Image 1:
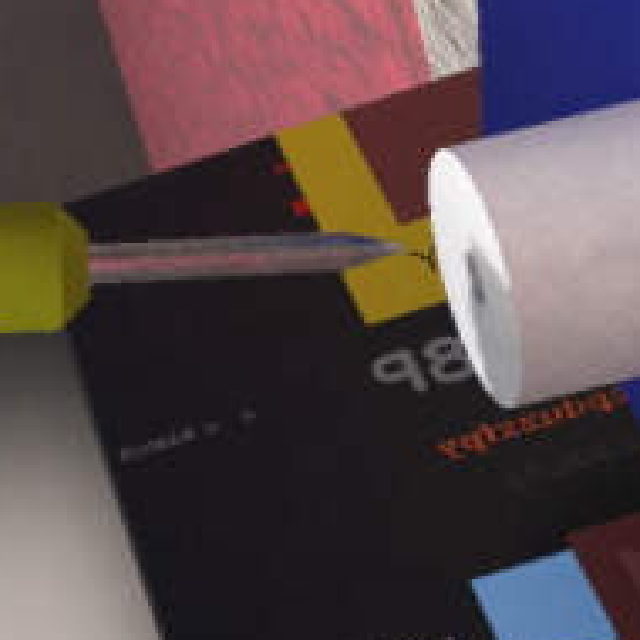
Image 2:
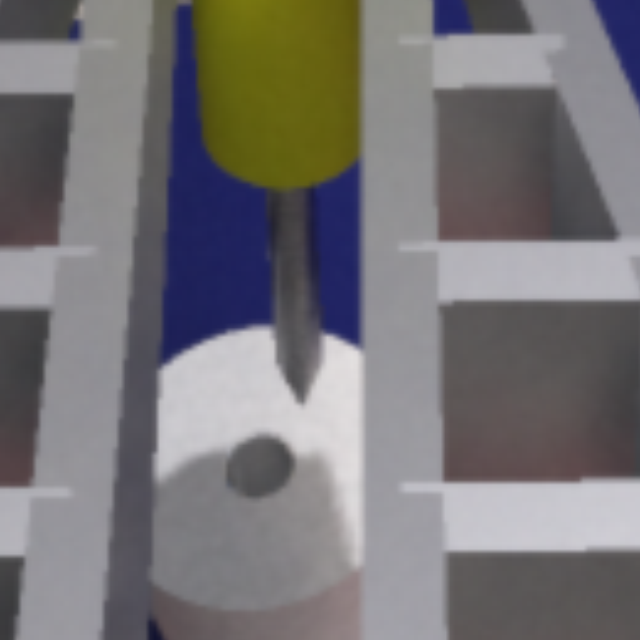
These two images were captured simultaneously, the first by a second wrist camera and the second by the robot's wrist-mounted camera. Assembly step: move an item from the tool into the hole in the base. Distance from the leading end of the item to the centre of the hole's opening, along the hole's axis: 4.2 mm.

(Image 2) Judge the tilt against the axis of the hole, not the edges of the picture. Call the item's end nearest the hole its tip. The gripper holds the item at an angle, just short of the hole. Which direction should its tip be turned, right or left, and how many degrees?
Right, 10 degrees

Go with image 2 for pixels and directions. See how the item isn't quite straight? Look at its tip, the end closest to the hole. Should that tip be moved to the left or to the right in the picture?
Right

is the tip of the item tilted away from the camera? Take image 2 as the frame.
no

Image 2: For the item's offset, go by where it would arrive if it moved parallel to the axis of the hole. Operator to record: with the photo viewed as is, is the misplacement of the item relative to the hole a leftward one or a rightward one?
Rightward
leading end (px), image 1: (403, 248)
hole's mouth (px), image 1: (473, 279)
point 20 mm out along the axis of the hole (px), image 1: (181, 352)
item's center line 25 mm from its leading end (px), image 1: (26, 267)
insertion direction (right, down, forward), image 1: [0.97, -0.25, -0.06]
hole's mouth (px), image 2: (258, 464)
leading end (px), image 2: (302, 402)
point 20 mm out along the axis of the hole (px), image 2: (183, 277)
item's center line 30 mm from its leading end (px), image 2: (281, 27)
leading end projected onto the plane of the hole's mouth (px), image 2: (315, 440)
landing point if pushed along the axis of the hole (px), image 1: (466, 232)

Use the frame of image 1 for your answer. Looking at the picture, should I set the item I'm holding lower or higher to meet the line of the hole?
lower

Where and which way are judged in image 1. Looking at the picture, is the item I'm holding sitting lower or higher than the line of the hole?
higher

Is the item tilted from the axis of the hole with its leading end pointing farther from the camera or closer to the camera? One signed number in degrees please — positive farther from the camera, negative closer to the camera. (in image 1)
+1
